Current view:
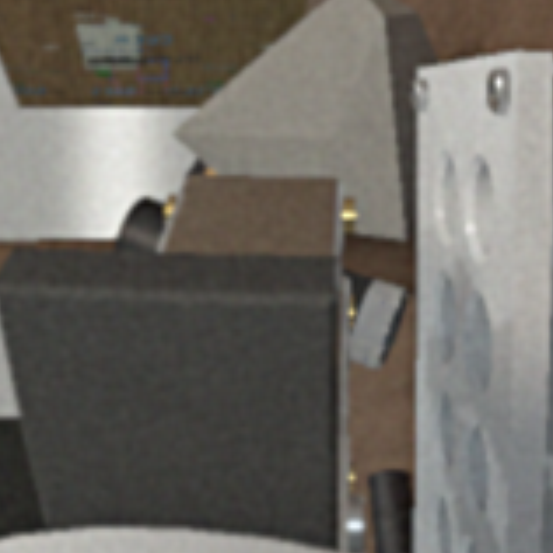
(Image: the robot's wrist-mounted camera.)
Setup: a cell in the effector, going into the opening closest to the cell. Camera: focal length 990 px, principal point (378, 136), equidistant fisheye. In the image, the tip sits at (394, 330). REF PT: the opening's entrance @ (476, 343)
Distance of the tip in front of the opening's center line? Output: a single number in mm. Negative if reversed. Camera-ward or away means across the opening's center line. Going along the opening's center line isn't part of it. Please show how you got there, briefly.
Tip at (394, 330), opening at (476, 343)
Gap along the axis ≈ 13.0 mm
Pushed straight in, it lands at (469, 327)
Its miss has a component of 6.3 px away from the viewer
Scale that way ≈ 1.57 px/mm
Offset = 6.3 / 1.57 = 4.0 mm
Answer: -4.0
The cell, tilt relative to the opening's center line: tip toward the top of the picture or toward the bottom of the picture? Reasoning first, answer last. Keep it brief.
Tip at (394, 330)
50 mm back along its center line: (132, 232)
If it were straight, that would be at (92, 336)
The difference has a component of 109.1 px toward the top of the picture
At about 5.83 px/mm, that's 109.1 / 5.83 = 18.7 mm
Its rear end leans asin(18.7 / 50) = 22° that way, so its tip points toward the bottom of the picture
Answer: Down
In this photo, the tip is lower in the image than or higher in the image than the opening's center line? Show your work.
Tip at (394, 330), opening at (476, 343)
Gap along the axis ≈ 13.0 mm
Pushed straight in, it lands at (469, 327)
Its miss has a component of 16.0 px toward the top of the picture
Scale that way ≈ 5.92 px/mm
Offset = 16.0 / 5.92 = 2.7 mm
Answer: Higher
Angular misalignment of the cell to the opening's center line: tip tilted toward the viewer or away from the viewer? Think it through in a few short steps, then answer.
If it were straight, the cell would be seen about 79° from end-on
It's seen about 96° from end-on
Its rear end leans 96 - 79 = 17° away from the viewer, so its tip points toward the viewer
Answer: Toward
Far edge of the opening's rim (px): (464, 343)
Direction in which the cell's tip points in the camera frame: [0.93, 0.31, -0.19]
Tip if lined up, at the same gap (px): (399, 347)
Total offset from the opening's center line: 4.8 mm
